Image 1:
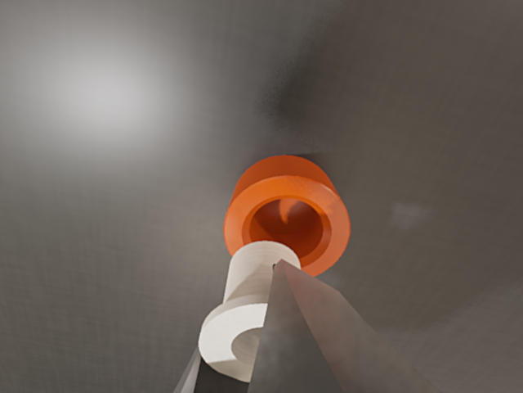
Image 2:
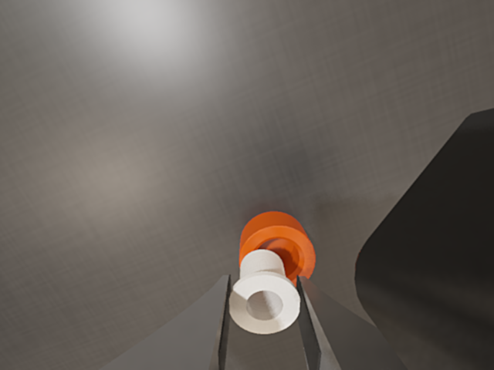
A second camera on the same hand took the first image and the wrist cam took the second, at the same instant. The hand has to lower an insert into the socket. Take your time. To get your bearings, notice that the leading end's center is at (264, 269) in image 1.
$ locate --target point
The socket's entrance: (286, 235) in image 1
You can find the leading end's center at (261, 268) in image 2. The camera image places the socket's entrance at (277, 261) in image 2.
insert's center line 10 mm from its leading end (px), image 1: (264, 301)
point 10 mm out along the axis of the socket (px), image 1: (288, 259)
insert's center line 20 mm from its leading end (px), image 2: (264, 304)
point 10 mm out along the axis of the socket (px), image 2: (280, 274)
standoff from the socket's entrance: 8 mm
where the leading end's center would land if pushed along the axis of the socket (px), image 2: (260, 258)
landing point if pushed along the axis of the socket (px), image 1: (265, 250)
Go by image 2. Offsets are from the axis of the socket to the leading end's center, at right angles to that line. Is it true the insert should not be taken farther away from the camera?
No
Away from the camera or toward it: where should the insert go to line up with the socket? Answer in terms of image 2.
Away from it
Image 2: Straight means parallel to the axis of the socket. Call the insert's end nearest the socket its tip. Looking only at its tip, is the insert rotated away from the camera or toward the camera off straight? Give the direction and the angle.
Toward the camera, 2°
